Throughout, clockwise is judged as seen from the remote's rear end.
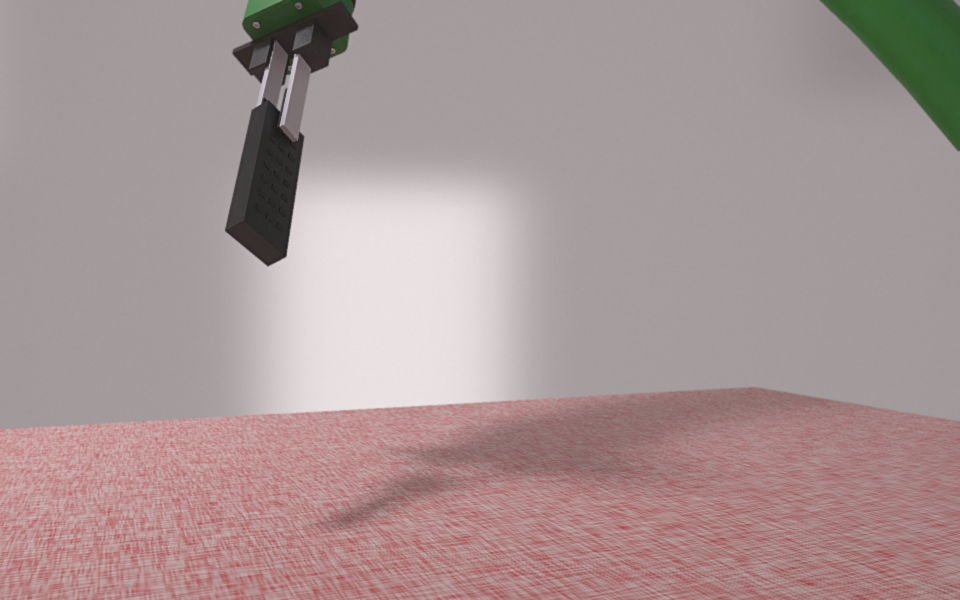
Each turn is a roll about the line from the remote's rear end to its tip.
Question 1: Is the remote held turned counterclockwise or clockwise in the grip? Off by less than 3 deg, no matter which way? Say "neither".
Clockwise
